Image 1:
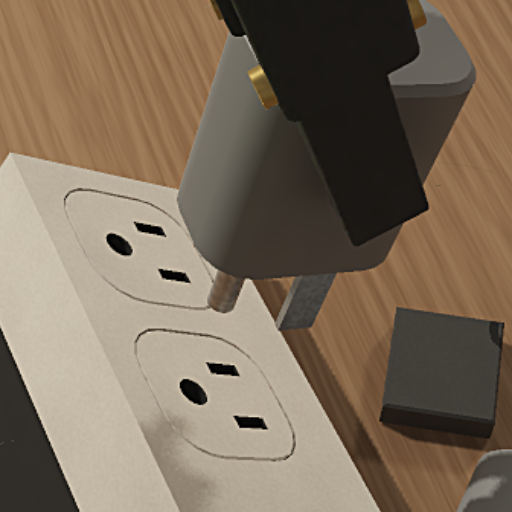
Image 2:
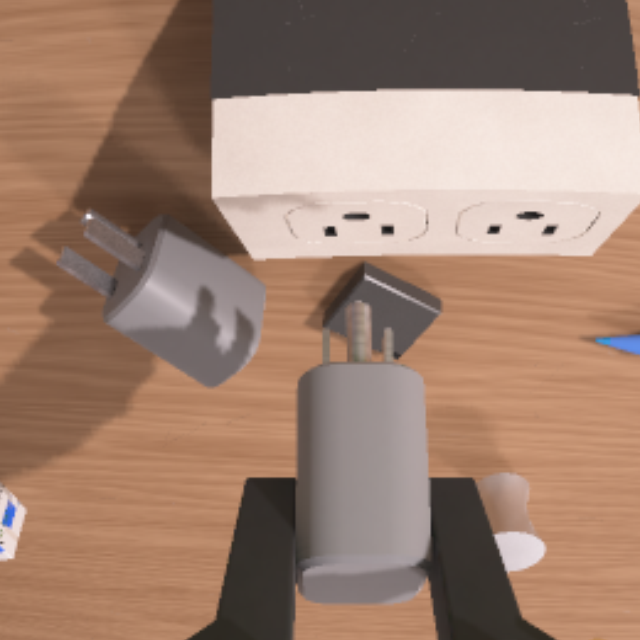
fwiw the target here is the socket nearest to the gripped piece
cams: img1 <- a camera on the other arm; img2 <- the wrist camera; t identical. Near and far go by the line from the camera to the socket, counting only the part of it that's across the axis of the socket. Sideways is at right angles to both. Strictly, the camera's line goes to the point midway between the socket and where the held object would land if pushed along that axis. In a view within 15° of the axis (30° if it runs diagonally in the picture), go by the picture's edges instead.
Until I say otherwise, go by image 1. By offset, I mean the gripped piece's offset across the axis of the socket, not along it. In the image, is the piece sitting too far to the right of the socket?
No
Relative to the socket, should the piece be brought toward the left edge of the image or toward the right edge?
It should be brought toward the right edge.
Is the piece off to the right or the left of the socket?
It's off to the left.
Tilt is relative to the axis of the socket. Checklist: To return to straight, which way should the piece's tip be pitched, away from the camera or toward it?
The tip should be pitched 17° toward the camera.
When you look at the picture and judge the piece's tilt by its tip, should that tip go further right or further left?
The tip should go further left.
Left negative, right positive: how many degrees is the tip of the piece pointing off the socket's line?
13°
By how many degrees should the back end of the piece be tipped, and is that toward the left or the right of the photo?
13°, toward the right.
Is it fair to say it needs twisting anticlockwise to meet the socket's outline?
Yes
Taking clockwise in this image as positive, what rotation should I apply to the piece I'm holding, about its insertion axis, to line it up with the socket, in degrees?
-5°
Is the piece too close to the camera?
Yes.
